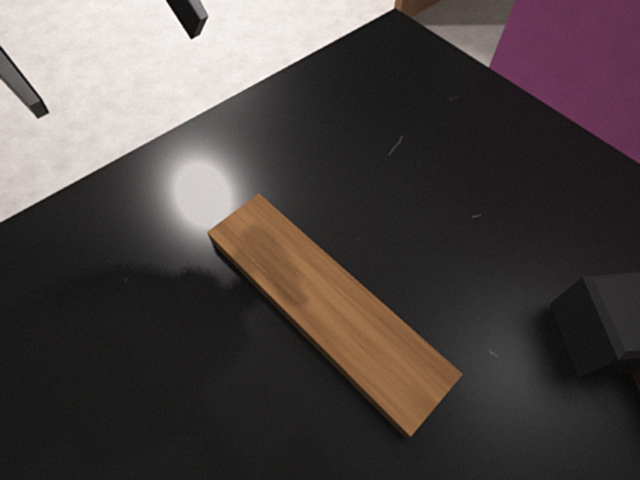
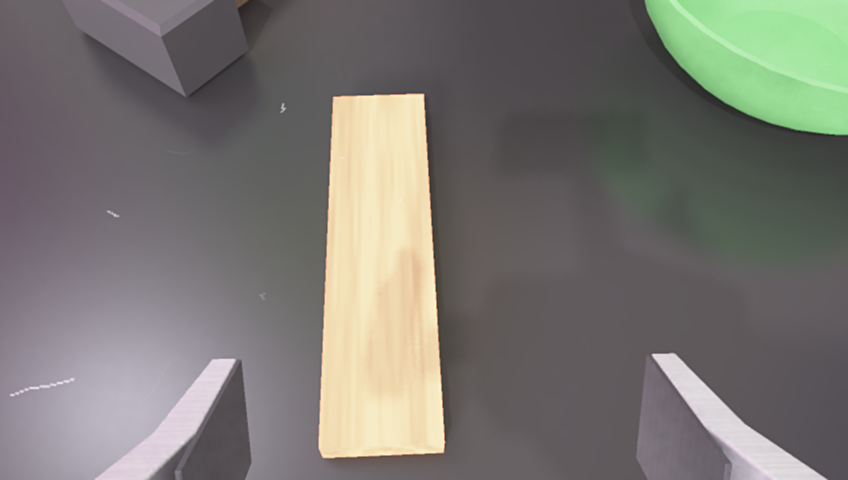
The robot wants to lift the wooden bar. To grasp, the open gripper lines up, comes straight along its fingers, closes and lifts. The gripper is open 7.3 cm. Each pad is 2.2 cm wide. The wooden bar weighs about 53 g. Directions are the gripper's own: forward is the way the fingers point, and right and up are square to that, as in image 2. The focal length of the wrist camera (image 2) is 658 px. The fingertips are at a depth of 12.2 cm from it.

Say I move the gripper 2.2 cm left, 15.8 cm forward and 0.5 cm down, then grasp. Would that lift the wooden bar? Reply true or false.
true

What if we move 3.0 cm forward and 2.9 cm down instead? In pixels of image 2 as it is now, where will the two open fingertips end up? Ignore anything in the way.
(288, 448) and (589, 444)

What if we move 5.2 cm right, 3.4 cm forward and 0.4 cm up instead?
(504, 315) and (815, 311)
